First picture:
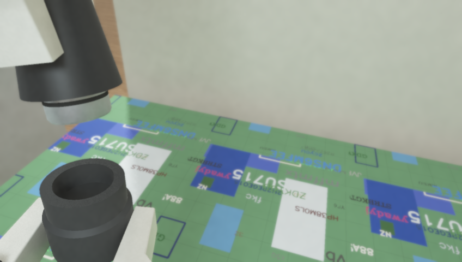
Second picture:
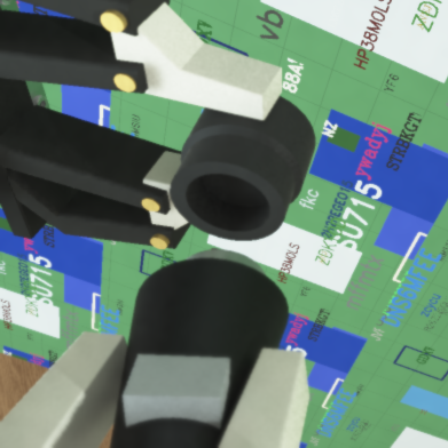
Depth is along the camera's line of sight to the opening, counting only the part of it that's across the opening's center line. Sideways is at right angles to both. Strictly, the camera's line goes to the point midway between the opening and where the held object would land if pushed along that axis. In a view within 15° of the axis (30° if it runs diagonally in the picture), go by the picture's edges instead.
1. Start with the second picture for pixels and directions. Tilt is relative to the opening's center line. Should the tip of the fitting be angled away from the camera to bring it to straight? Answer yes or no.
no
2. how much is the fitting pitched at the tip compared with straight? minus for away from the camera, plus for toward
-11°
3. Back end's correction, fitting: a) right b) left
b
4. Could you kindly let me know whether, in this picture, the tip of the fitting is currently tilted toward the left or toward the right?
The tip is tilted toward the left.
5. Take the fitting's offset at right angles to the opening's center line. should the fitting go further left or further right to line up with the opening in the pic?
further left
